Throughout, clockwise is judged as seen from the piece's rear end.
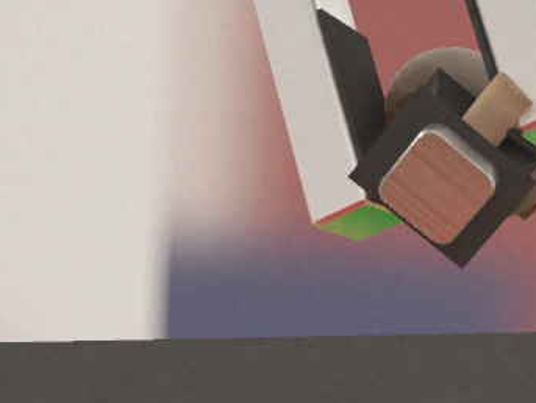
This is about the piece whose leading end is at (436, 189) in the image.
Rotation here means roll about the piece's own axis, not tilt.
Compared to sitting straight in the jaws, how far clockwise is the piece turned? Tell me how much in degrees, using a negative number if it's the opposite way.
+24
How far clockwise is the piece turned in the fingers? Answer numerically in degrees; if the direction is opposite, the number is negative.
+24
